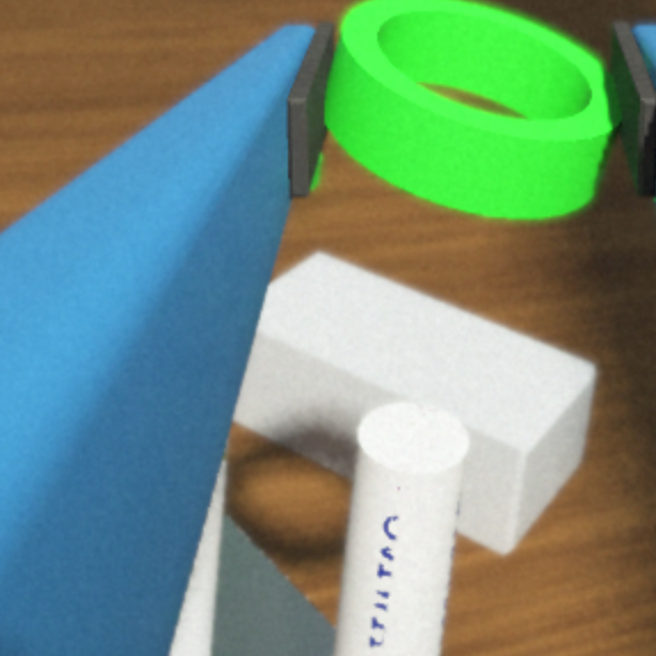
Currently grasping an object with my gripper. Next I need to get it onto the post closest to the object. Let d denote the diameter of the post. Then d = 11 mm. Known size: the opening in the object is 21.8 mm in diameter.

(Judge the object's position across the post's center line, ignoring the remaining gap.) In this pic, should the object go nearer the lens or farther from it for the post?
Nearer
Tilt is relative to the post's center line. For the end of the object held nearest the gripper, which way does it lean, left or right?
right
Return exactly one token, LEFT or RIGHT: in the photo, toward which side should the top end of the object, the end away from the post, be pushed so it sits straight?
LEFT
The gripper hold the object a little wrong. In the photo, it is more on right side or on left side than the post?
Right side
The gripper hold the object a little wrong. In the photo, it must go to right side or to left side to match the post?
Left side
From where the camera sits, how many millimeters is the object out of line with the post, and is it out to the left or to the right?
0.9 mm, to the right
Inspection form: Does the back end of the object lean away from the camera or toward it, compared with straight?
The back end leans 3° toward the camera.
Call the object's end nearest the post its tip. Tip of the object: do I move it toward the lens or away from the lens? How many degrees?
Toward the lens, 3°
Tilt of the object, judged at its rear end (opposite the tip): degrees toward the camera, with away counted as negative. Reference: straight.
3°
